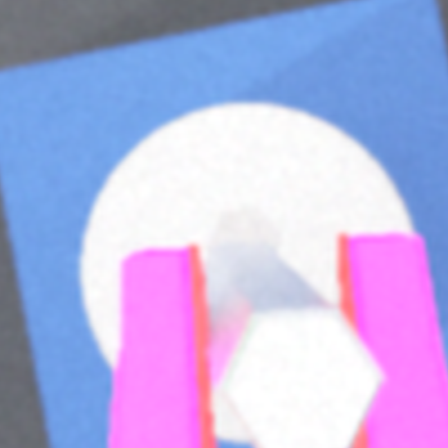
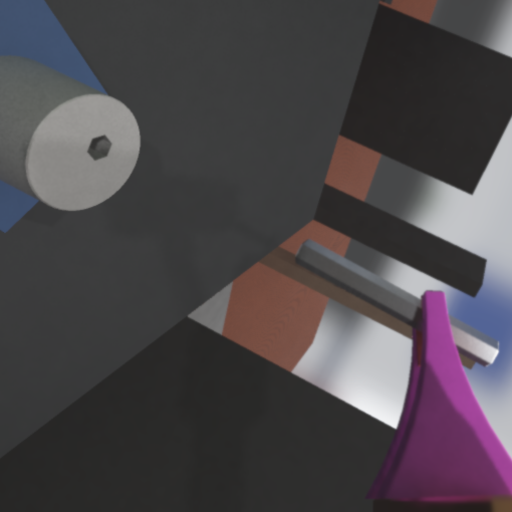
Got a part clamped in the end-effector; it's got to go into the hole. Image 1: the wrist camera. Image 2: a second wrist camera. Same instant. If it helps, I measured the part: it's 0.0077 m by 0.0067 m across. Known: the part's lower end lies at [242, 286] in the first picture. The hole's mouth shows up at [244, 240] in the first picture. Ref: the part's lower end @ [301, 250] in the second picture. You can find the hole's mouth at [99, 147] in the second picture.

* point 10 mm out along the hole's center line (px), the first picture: [243, 244]
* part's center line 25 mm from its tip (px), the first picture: [260, 317]
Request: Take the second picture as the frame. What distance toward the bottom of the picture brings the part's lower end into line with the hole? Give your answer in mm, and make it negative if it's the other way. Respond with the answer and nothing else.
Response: -1
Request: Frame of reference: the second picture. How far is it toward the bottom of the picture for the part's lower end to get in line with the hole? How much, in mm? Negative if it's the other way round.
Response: -1
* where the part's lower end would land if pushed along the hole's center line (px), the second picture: [98, 149]
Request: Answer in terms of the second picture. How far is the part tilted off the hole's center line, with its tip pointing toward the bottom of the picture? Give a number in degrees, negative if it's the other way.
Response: -2.2
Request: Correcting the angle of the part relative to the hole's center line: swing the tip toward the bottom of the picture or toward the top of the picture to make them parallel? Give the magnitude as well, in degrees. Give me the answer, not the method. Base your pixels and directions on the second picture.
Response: 2.2° down
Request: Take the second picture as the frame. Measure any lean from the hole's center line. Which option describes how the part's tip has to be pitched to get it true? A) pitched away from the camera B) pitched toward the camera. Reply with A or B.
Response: A
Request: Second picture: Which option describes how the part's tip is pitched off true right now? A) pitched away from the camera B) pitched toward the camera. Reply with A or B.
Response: B
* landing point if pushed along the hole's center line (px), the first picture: [248, 245]
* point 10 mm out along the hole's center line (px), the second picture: [127, 161]
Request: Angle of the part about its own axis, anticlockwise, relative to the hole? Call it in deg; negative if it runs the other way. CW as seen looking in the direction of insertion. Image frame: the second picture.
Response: -7.2
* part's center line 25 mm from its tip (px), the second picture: [380, 293]
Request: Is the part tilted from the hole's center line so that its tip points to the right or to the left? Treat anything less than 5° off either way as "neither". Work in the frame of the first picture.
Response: neither
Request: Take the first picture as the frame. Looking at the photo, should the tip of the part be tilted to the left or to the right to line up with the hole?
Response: To the right.
